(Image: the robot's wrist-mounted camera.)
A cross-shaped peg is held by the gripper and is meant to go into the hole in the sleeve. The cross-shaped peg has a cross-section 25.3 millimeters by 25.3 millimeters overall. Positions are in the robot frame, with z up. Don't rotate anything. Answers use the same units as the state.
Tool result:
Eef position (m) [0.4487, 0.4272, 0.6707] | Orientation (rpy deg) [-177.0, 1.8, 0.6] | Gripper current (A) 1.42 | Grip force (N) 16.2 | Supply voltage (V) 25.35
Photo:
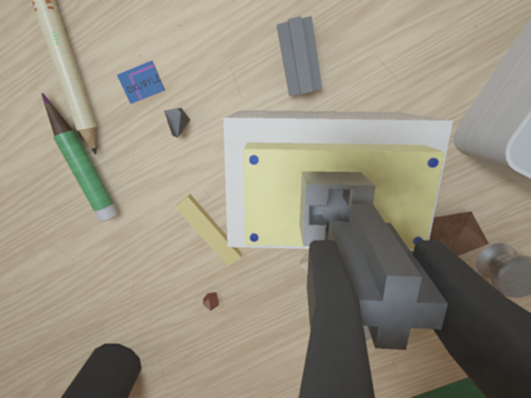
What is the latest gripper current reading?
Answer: 1.42 A
